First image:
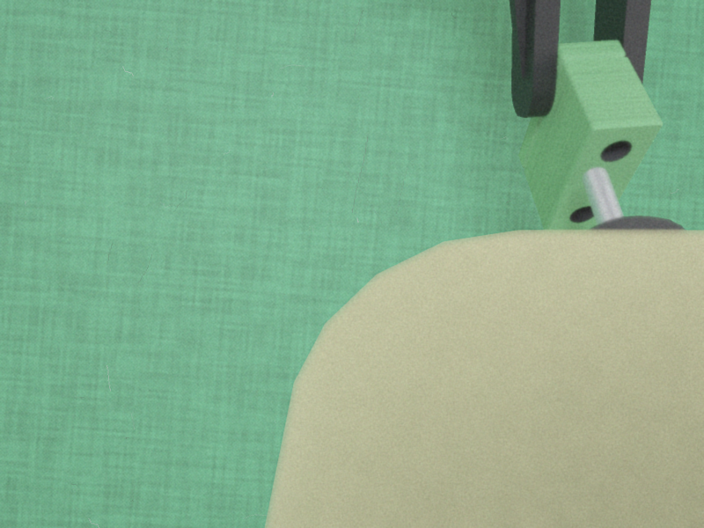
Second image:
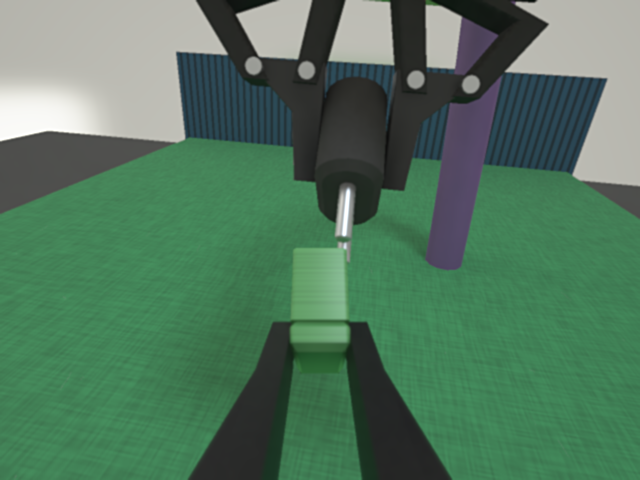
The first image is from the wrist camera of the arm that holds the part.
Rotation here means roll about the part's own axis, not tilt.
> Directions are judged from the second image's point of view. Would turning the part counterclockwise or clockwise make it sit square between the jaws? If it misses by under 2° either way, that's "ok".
Clockwise
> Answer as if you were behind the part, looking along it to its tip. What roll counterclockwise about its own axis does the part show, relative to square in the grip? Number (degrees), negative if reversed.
-3
